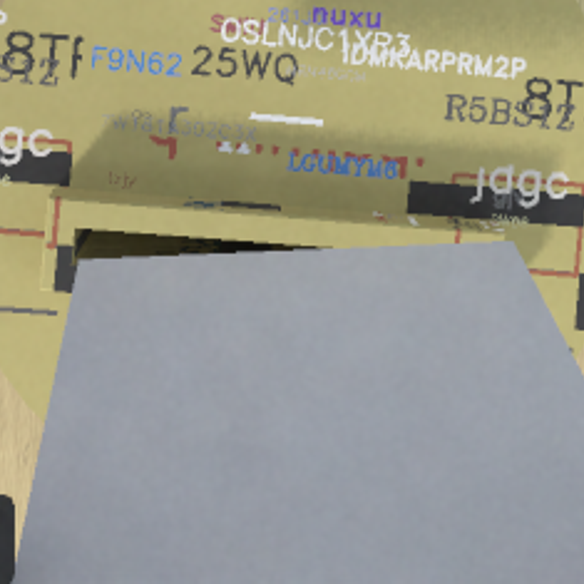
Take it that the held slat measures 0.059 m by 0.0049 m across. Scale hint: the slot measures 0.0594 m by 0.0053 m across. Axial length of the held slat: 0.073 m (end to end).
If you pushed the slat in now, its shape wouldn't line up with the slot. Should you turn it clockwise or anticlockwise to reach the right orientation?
Turn it clockwise.
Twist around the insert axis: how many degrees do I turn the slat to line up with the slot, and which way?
6.3°, clockwise
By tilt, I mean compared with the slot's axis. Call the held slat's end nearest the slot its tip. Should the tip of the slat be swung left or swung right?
It should be swung right.
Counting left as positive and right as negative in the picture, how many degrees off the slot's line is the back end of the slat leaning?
-1.8°
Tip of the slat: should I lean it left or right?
Right.
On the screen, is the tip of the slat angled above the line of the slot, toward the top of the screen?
Yes
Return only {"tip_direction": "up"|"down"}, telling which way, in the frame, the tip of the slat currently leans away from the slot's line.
{"tip_direction": "up"}
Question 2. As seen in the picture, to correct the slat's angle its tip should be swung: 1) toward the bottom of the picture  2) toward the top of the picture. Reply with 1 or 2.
1
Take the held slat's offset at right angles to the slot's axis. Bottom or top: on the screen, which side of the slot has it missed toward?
top
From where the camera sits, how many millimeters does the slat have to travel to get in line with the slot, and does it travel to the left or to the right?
2.8 mm, to the left
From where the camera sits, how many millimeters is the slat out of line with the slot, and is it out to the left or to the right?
2.8 mm, to the right
